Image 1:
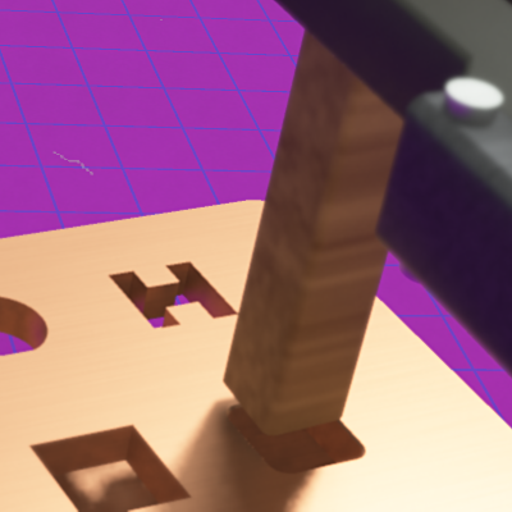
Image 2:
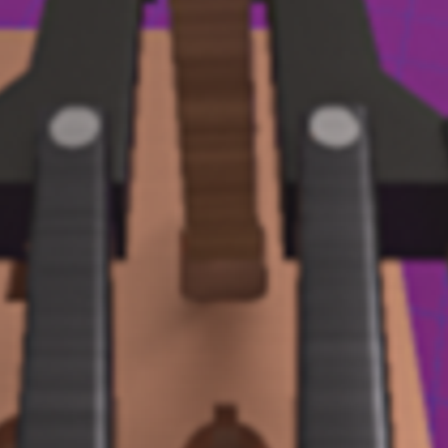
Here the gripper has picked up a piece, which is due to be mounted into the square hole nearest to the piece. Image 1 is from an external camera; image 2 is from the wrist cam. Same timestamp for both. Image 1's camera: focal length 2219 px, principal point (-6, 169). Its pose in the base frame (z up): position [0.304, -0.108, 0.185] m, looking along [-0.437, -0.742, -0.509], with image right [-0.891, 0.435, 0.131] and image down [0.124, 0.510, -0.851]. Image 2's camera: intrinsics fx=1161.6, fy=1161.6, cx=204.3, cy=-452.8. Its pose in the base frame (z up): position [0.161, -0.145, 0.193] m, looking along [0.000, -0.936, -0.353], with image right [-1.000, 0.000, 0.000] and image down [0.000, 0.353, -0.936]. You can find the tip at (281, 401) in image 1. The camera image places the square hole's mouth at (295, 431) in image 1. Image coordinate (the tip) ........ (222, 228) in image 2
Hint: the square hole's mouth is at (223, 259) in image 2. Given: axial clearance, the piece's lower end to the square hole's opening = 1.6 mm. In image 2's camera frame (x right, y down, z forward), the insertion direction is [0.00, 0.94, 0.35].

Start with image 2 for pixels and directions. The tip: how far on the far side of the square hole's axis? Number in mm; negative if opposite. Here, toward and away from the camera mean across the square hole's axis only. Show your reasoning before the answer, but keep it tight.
Image 2: tip at (222, 228), square hole at (223, 259)
Image 1: tip at (281, 401), square hole at (295, 431)
Let g be the gap along the axis, d the offset away from image 2's camera, and s the offset to the right in image 2
s ≈ -0.1 mm
In image 2 it looks 4.1 mm out along the axis: 0.61 g + 0.79 d = 4.1
In image 1 it looks -2.6 mm across the axis (right is positive): -0.64 d + 0.77 s = -2.6
Solving: g = 1.6 mm, d = 3.9 mm
So: 3.9
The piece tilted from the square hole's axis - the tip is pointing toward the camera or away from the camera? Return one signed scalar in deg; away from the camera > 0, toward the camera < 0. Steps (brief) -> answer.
If it were straight, the piece would be seen about 39° from end-on
It's seen about 35° from end-on
Its upper end leans 39 - 35 = 4° toward the camera, so its tip points away from the camera
So: 4
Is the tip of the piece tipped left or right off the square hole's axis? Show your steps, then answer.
Tip at (222, 228)
30 mm back along its center line: (215, 92)
If it were straight, that would be at (224, 82)
The difference has a component of 8.5 px left
At about 6.73 px/mm, that's 8.5 / 6.73 = 1.3 mm
Its upper end leans asin(1.3 / 30) = 2° that way, so its tip points right
So: right
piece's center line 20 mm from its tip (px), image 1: (314, 273)
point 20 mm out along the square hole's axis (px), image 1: (330, 296)
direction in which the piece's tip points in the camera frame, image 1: [-0.12, 0.81, 0.57]
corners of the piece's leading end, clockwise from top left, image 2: (191, 200), (253, 198), (255, 258), (191, 260)
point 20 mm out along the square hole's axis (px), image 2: (223, 163)
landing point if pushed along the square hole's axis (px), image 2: (222, 236)
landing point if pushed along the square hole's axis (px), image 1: (278, 412)
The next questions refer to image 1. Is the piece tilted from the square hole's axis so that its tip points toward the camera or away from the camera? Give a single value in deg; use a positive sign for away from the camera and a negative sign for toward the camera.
4
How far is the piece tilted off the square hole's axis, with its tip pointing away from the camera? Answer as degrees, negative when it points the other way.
4
